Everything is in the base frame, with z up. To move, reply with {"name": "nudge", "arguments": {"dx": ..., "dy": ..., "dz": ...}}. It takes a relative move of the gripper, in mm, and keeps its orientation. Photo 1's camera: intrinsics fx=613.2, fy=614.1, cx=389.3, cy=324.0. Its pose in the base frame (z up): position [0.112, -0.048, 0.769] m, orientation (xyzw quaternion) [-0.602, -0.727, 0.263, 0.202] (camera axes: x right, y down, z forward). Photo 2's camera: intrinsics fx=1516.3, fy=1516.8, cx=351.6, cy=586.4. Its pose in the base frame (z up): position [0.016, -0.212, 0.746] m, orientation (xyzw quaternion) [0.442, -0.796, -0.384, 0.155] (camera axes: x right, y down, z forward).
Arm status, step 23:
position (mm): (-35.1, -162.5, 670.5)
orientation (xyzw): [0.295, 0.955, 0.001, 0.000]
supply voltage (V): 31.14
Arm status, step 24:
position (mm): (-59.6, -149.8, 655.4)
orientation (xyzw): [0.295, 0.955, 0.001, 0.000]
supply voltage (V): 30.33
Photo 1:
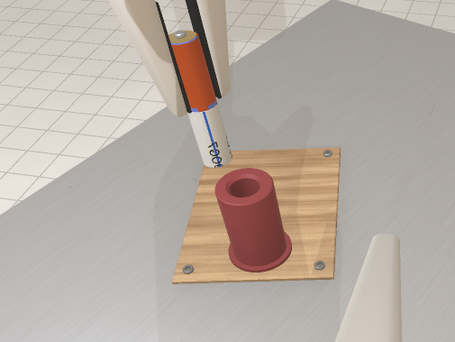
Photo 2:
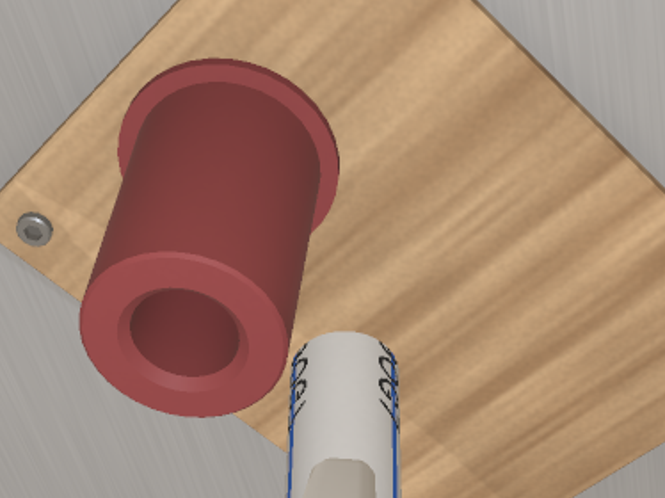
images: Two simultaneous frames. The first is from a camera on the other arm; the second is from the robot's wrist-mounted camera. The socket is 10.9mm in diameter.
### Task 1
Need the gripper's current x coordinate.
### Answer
-59.6
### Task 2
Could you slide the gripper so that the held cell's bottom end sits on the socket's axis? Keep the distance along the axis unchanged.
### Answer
{"name": "nudge", "arguments": {"dx": 9.7, "dy": 12.9, "dz": 0.0}}
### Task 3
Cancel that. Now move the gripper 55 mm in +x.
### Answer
{"name": "nudge", "arguments": {"dx": 55.0, "dy": 0.0, "dz": 0.0}}
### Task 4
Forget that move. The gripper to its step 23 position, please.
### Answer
{"name": "nudge", "arguments": {"dx": 24.5, "dy": -12.7, "dz": 15.1}}
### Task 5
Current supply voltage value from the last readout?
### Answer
30.33 V
